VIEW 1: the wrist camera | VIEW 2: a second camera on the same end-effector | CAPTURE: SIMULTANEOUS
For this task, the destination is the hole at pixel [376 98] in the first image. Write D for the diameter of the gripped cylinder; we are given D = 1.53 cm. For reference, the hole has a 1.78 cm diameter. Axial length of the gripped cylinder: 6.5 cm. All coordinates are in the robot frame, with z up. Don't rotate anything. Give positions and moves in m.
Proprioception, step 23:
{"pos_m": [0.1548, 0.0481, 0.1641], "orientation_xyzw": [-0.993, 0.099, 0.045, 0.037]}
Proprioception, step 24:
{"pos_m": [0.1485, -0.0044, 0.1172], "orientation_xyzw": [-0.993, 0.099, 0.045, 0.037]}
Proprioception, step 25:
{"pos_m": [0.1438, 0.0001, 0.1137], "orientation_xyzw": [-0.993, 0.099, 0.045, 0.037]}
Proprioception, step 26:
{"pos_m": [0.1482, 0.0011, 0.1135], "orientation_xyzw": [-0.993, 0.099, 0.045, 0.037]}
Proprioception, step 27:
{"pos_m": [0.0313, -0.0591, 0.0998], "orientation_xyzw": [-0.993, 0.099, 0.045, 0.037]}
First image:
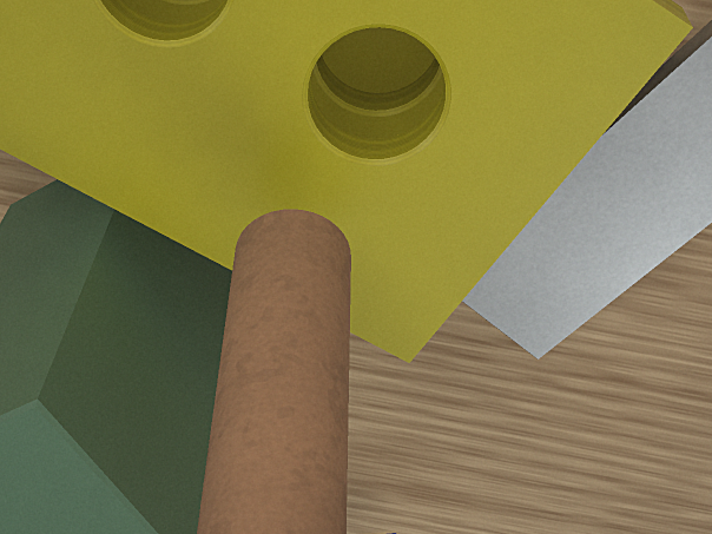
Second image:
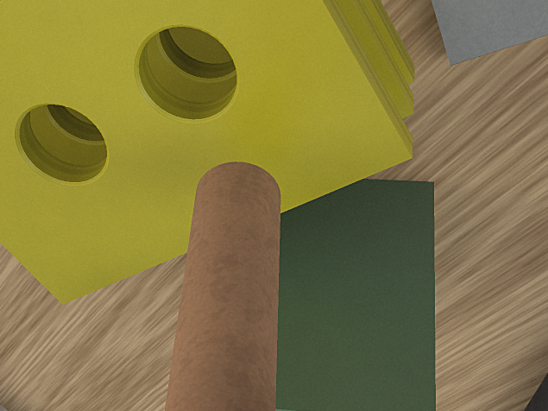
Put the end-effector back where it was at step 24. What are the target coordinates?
[0.1485, -0.0044, 0.1172]

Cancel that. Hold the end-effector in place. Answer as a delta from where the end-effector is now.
[0.0000, 0.0000, 0.0000]
